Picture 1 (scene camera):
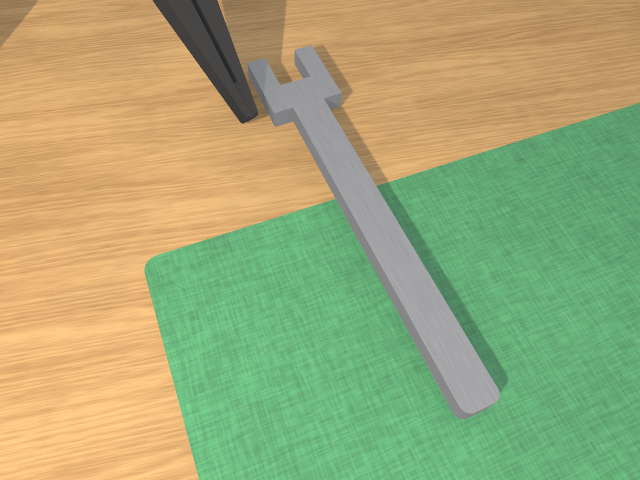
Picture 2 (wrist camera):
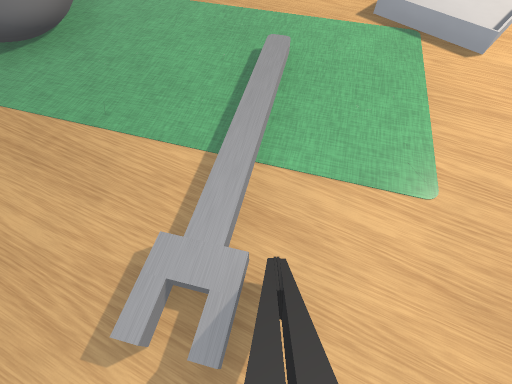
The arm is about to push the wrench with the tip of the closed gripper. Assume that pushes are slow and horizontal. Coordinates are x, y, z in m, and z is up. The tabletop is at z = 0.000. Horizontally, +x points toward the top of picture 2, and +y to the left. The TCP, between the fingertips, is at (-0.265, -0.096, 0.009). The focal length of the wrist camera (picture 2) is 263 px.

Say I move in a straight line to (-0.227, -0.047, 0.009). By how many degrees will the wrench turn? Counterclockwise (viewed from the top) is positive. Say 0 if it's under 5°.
-15

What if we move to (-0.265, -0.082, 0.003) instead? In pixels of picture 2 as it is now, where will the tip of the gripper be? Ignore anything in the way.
(248, 273)
